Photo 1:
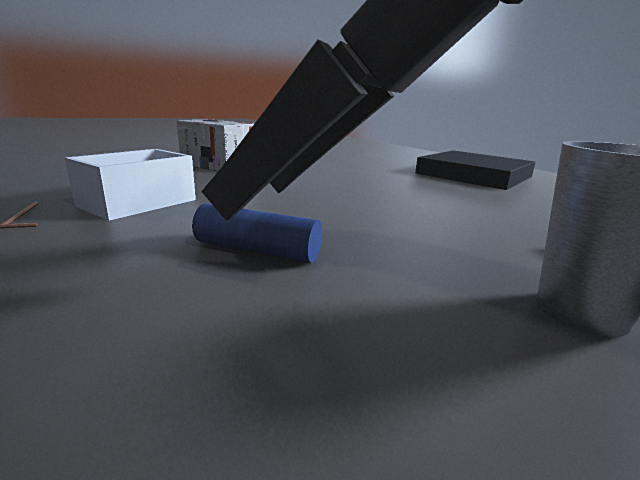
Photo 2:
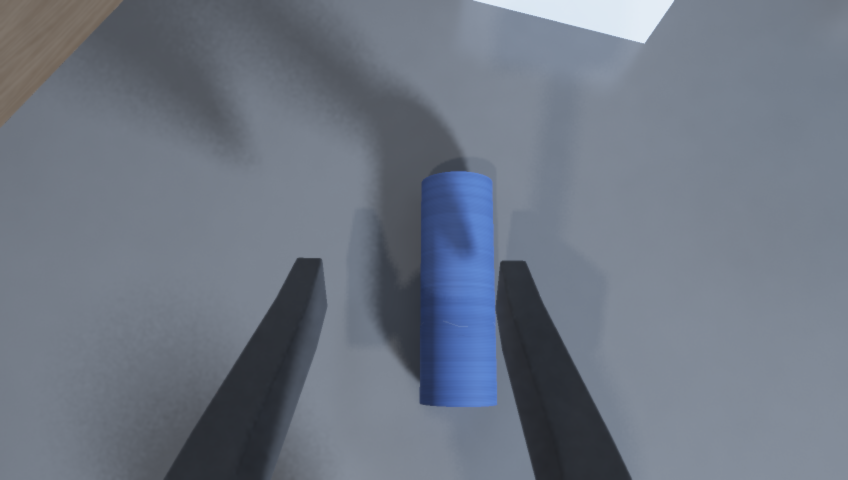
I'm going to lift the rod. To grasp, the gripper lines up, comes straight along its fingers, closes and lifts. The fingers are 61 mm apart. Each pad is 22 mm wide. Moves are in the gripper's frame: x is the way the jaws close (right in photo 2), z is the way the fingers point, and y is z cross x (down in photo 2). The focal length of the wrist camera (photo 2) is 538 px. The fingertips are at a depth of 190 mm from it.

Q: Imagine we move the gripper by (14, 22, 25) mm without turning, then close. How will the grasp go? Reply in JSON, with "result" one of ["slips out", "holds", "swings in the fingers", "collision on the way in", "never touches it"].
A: {"result": "holds"}

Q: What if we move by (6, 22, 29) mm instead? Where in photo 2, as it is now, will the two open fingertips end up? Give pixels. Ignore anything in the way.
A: (355, 285) and (500, 287)

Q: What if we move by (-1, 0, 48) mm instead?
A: (340, 216) and (482, 218)

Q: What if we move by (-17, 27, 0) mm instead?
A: (287, 340) and (447, 342)

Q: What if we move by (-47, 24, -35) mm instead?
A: (168, 407) and (356, 409)

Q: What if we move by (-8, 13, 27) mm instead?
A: (320, 270) and (469, 272)

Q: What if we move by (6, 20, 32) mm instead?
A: (356, 277) and (500, 279)
